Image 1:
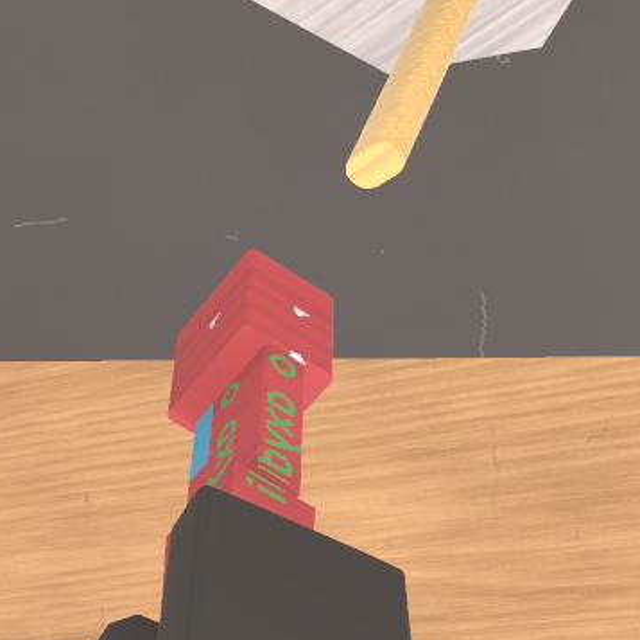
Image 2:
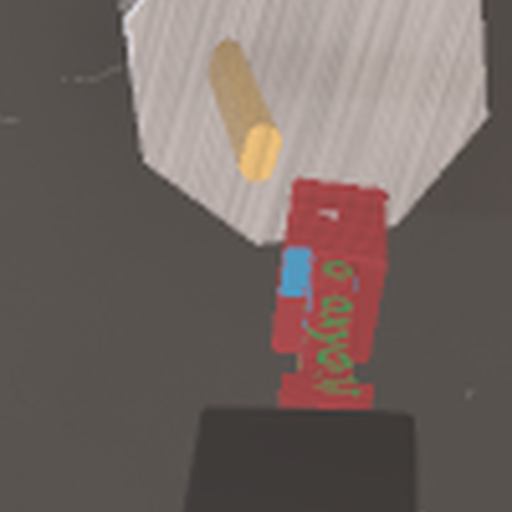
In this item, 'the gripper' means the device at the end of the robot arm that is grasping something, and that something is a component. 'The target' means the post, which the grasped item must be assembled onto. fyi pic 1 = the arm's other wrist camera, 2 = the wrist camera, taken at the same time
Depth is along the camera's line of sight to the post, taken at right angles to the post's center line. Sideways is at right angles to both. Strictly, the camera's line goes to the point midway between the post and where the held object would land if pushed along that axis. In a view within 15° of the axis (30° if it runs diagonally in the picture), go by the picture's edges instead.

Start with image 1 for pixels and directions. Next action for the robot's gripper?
Tilt the component's back end 12° left and 13° farther from the camera, pivoting on its leading end. Twist it 10° clockwise, as seen from its back end. Shift the component 3.8 mm right and 0.9 mm farther from the camera. Then push it straight on.
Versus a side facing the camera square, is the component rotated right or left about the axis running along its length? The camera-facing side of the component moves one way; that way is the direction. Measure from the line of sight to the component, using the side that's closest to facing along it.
Right
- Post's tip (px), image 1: (374,165)
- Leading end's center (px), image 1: (255,317)
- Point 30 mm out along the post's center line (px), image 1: (278,372)
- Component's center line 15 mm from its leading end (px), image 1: (247,422)
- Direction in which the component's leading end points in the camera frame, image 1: [0.05, -0.59, 0.81]
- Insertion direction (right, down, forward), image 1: [0.32, -0.66, 0.68]
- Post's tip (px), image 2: (260,153)
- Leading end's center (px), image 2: (332,233)
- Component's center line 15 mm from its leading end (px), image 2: (326,329)
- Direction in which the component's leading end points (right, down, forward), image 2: [0.05, -0.59, 0.81]
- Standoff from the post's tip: 26.1 mm
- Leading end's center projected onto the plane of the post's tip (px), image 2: (296,154)
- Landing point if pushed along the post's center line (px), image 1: (341,142)
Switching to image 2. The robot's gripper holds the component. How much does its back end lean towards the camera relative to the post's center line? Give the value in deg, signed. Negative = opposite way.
-10
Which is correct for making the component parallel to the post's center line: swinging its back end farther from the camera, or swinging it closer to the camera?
Closer
